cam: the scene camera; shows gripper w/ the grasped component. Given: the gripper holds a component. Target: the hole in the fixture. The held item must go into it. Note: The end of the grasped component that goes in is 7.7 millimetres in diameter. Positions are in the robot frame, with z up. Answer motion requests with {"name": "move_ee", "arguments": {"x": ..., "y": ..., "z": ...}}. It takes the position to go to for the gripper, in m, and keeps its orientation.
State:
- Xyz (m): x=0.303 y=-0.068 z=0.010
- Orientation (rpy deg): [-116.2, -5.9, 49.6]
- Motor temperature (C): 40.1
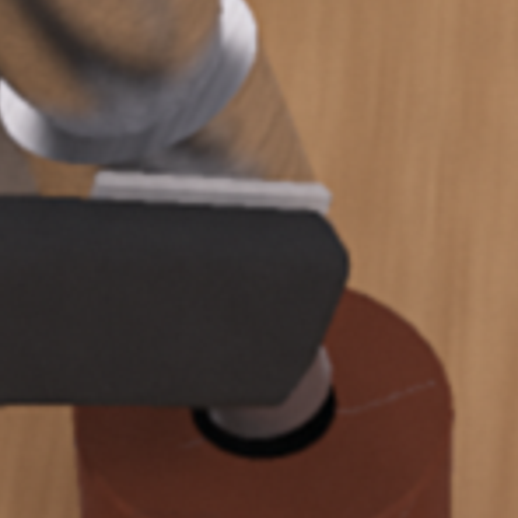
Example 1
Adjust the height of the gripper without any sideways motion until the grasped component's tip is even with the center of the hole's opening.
{"name": "move_ee", "arguments": {"x": 0.303, "y": -0.068, "z": 0.009}}
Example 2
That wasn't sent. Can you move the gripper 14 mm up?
{"name": "move_ee", "arguments": {"x": 0.303, "y": -0.068, "z": 0.024}}
